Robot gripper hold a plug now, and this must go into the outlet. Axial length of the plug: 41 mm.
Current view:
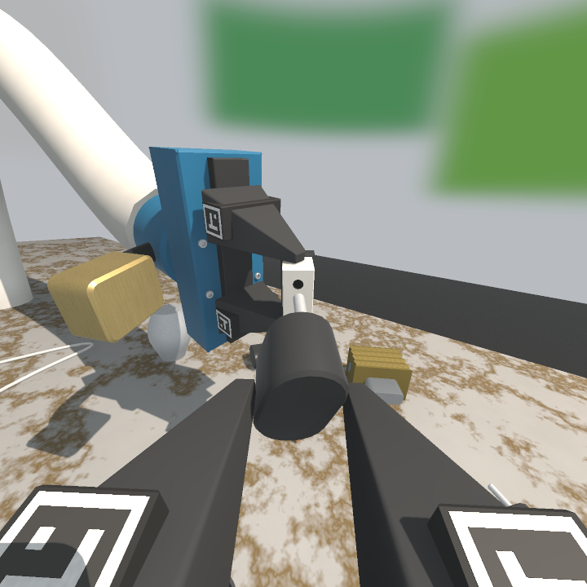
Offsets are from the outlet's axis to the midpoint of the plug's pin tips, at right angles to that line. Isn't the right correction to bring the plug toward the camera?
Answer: No
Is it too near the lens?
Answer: Yes
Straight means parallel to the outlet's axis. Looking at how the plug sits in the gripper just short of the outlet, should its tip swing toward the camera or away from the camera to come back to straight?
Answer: Its tip should swing 8° away from the camera.
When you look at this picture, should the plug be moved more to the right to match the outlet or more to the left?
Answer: right
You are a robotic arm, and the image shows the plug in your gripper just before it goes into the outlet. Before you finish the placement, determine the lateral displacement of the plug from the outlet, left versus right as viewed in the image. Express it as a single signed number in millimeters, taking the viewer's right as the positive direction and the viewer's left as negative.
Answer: -3.4 mm
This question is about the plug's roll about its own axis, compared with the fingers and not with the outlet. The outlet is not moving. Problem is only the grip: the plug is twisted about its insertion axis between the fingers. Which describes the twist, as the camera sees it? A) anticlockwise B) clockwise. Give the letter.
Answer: B
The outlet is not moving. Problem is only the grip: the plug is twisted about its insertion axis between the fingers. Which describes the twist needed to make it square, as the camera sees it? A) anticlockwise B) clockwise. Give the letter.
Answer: A
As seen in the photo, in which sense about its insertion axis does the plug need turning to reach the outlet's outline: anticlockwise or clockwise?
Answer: anticlockwise
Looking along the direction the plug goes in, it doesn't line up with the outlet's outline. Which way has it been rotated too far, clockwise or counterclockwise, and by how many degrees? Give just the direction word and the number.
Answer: clockwise 19
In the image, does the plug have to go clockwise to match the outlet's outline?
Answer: No.
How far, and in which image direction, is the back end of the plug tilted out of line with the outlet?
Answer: 3° to the right
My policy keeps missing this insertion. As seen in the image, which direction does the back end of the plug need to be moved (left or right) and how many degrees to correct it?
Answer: Left, 3 degrees
